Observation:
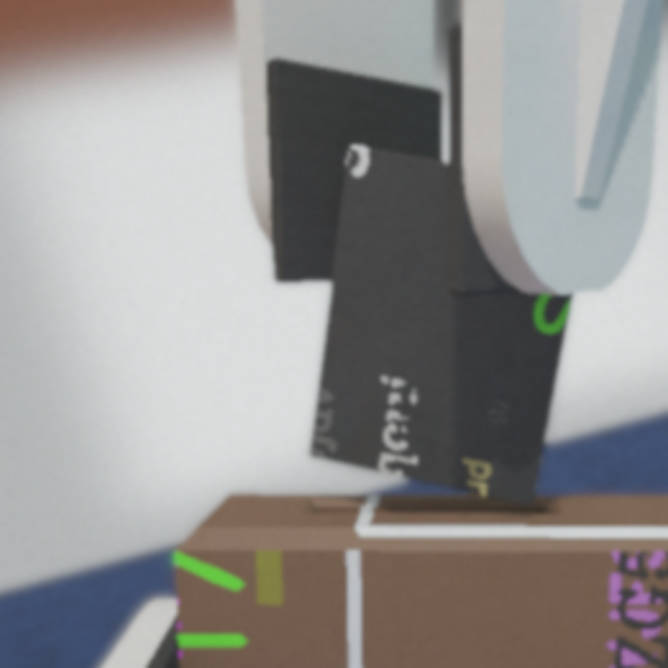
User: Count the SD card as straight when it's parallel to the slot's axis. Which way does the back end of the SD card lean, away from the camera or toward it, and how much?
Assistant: Toward the camera, 4 degrees.
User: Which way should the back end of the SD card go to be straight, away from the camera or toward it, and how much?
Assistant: Away from the camera, 4 degrees.
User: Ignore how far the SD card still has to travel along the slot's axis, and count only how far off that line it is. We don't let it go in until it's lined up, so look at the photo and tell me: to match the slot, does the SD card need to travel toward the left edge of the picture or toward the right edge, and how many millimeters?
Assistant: Toward the right edge, 1.4 mm
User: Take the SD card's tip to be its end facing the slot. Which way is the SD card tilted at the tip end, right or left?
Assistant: Left
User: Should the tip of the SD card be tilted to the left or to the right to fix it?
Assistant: The tip should be tilted to the right.
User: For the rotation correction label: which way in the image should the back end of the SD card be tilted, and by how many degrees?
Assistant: Left, 9°
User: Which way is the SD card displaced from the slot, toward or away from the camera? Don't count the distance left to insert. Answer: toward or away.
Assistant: toward
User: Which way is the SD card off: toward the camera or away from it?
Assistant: Toward the camera, 1.8 mm.
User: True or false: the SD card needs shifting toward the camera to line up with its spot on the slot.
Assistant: False
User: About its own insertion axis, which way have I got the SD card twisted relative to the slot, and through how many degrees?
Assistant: Clockwise, through 10 degrees.
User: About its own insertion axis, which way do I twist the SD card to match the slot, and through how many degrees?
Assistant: Counterclockwise, through 10 degrees.
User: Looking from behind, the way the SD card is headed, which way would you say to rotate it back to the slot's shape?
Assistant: Counterclockwise.
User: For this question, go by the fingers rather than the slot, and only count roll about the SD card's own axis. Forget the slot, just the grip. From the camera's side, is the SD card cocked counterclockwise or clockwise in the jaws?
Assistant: counterclockwise
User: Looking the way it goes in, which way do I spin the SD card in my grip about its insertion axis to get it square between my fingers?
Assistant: Clockwise
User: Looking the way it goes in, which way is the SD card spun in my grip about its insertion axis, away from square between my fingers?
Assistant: Counterclockwise
